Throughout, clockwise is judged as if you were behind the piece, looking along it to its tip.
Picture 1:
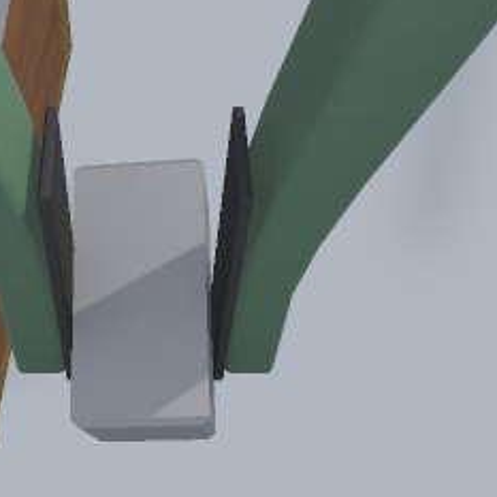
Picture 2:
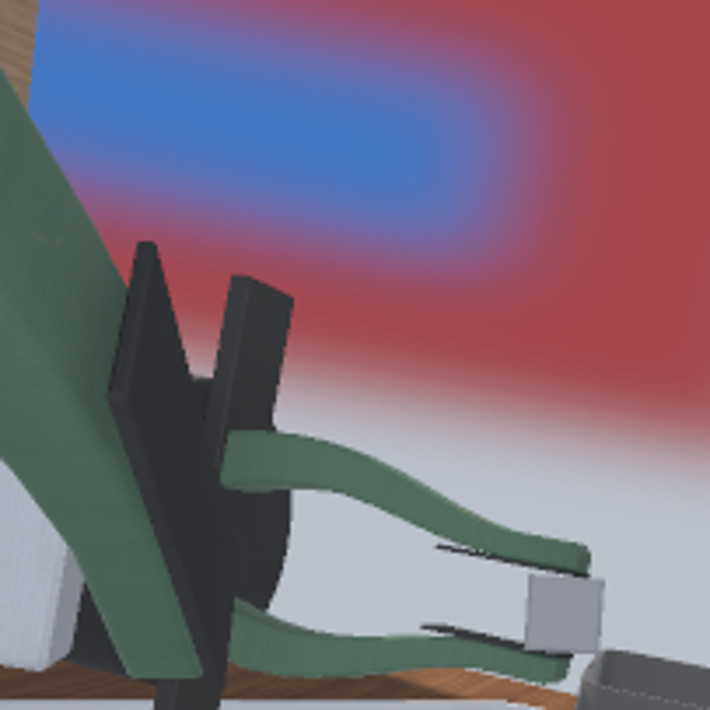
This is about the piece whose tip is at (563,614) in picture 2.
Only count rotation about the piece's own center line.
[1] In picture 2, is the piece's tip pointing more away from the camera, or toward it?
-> toward
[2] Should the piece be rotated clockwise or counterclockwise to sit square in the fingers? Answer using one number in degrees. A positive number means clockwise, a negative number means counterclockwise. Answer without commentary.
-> -7
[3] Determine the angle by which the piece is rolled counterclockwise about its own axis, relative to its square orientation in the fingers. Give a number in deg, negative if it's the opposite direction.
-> -7
